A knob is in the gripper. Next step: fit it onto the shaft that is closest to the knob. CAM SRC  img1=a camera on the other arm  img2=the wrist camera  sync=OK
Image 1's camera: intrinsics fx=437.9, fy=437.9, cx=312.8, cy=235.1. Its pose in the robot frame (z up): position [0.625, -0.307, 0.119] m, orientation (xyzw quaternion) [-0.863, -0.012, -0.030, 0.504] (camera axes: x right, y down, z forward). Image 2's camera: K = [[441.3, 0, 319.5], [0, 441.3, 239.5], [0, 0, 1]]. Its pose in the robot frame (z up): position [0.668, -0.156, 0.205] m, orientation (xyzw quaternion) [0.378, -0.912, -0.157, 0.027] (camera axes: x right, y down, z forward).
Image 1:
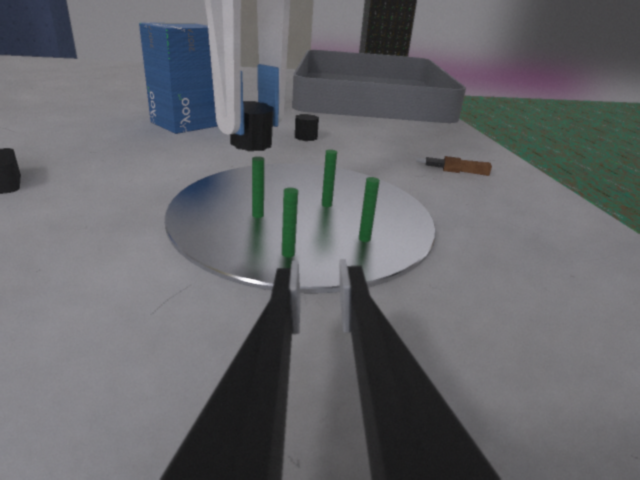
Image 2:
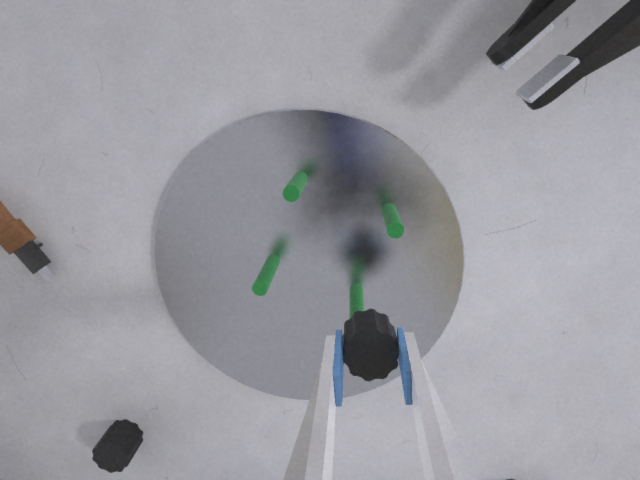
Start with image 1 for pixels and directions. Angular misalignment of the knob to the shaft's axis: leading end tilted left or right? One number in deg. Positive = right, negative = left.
-1.7

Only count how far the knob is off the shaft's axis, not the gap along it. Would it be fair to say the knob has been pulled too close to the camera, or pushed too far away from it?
pulled

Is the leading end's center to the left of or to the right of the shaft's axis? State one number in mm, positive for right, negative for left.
-3.4

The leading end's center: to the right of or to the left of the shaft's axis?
Left

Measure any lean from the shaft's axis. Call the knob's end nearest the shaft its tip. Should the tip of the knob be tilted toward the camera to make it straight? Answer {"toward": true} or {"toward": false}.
{"toward": true}

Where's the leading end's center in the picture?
(251, 143)

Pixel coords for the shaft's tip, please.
(258, 158)

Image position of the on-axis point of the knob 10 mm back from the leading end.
(251, 123)

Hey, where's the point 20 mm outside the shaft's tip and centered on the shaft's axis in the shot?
(258, 118)

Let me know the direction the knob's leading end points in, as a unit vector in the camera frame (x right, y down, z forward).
[-0.10, 0.84, 0.54]

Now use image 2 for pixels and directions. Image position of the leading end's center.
(368, 332)

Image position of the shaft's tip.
(357, 322)

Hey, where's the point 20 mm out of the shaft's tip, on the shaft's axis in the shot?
(357, 348)

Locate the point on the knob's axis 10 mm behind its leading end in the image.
(370, 345)

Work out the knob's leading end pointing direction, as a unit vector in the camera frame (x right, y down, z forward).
[0.05, -0.24, 0.97]

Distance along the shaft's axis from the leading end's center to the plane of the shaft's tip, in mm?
8.6 mm

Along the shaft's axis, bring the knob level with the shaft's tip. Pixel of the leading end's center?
(367, 322)

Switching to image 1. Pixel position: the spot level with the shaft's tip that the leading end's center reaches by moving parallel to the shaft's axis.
(251, 160)

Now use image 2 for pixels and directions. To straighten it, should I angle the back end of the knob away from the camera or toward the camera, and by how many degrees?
Away from the camera, 3.9 degrees

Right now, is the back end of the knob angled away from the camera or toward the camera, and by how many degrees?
Toward the camera, 3.9 degrees
